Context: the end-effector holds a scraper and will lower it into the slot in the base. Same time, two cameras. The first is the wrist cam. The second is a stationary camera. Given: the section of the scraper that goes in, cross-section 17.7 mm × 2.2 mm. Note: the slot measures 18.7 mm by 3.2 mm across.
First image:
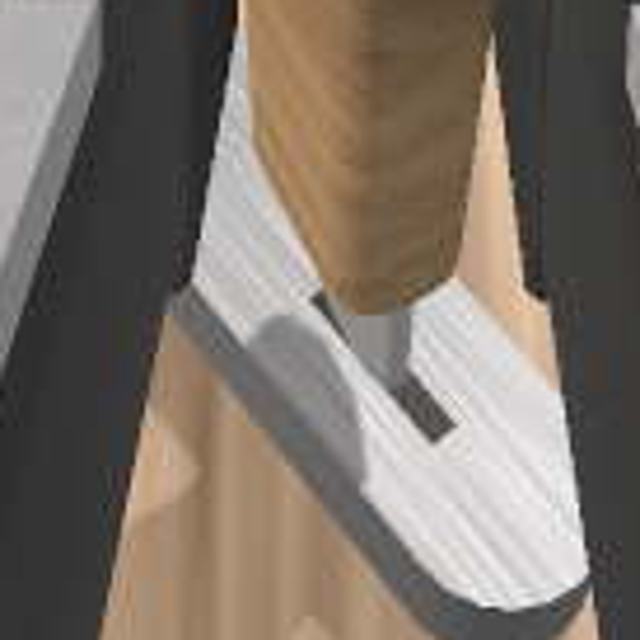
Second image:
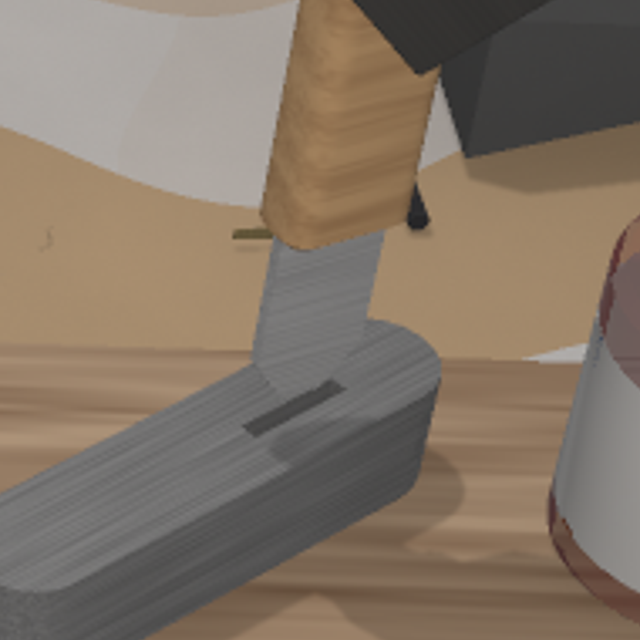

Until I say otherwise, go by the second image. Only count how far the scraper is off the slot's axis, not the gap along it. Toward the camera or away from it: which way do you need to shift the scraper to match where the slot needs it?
Away

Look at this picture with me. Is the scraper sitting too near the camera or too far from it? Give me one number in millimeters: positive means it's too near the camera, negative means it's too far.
+3.2 mm

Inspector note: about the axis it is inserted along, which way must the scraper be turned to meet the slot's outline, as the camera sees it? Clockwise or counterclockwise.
counterclockwise

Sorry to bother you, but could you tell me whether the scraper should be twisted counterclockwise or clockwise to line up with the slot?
Counterclockwise
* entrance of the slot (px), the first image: [382, 361]
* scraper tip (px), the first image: [349, 332]
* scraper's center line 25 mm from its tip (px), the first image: [353, 229]
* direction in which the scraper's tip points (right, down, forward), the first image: [-0.02, 0.54, 0.84]
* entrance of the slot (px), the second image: [293, 407]
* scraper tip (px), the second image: [297, 390]
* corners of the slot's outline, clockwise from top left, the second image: [240, 426], [331, 378], [346, 389], [255, 437]
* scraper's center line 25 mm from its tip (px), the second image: [325, 256]
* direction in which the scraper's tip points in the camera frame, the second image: [0.00, 0.73, 0.68]
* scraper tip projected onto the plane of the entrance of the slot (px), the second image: [291, 421]
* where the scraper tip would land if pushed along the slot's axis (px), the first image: [349, 354]
